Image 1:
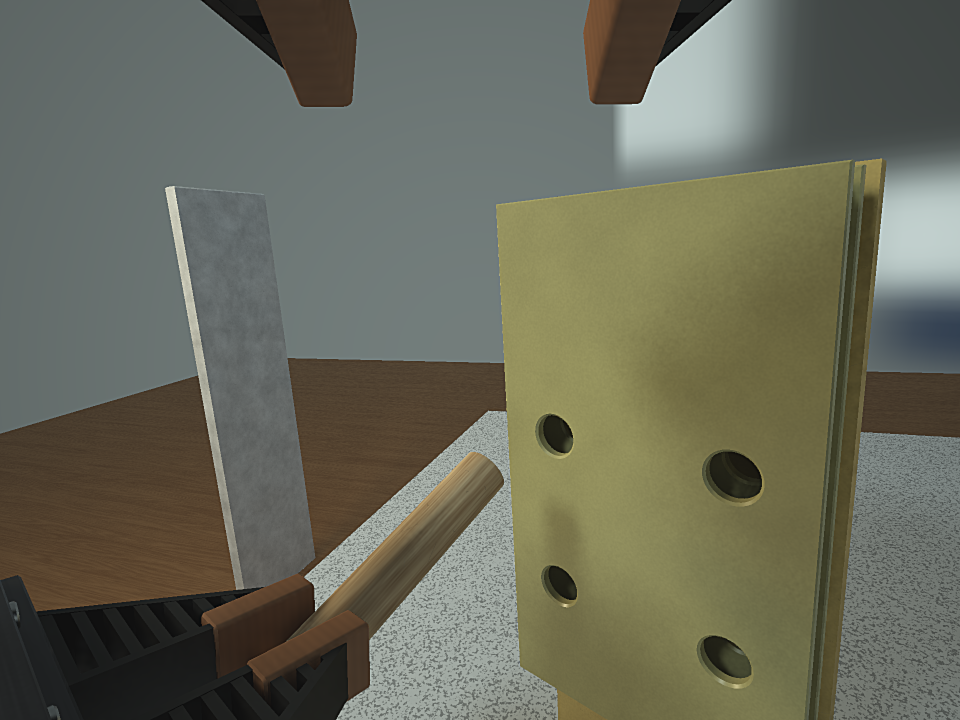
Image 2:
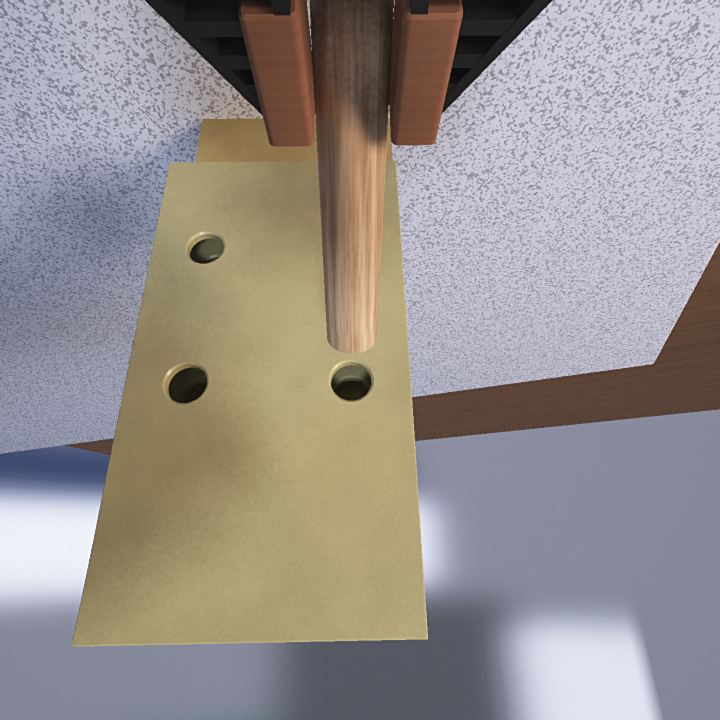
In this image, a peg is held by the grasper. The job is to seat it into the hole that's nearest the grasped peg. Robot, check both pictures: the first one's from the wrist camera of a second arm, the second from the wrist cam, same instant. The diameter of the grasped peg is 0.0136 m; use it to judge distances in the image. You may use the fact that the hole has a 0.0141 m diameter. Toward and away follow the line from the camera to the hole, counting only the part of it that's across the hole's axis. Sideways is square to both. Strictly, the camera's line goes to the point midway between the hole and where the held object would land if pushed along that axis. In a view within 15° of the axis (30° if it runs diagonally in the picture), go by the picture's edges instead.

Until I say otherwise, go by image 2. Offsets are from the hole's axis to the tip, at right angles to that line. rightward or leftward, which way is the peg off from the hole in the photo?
rightward
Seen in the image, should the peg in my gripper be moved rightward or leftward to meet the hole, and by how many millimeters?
Leftward, 0.7 mm
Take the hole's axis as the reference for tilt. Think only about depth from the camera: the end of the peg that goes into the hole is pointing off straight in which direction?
Toward the camera
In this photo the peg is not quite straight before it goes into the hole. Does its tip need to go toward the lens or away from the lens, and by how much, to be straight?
Away from the lens, 22°
